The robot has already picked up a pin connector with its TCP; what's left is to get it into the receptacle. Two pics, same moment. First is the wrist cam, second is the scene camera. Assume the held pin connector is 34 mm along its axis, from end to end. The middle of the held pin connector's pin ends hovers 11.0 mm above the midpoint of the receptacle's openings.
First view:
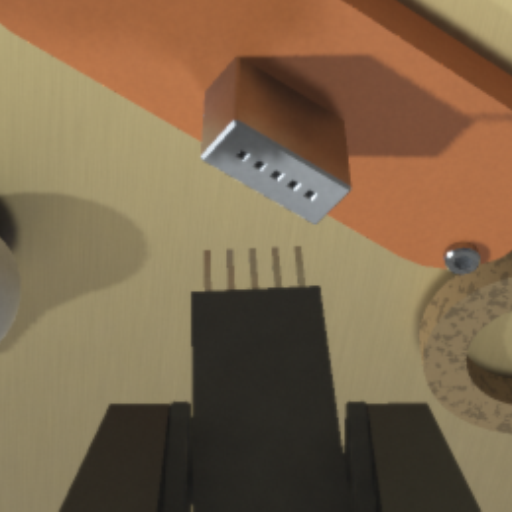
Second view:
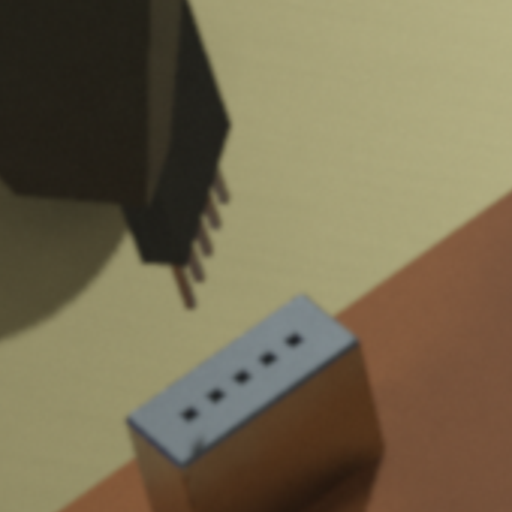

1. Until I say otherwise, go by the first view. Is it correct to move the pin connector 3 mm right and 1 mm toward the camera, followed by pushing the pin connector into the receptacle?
Not yet. Swing the pin connector's rear end 3° left, pivoting on its tip. Turn it 37° clockwise, as seen from its rear end. Then make that move, and push it straight in.
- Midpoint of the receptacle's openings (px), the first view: (276, 175)
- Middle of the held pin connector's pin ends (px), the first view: (252, 250)
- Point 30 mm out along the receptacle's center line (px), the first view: (281, 379)
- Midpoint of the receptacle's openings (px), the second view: (242, 377)
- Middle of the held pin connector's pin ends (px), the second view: (208, 253)
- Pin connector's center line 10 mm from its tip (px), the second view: (179, 170)
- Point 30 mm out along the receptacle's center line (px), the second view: (172, 114)
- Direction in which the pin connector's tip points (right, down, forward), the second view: [0.07, 0.63, 0.77]
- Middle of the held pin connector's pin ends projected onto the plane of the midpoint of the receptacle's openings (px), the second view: (233, 346)
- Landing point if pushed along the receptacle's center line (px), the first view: (252, 185)
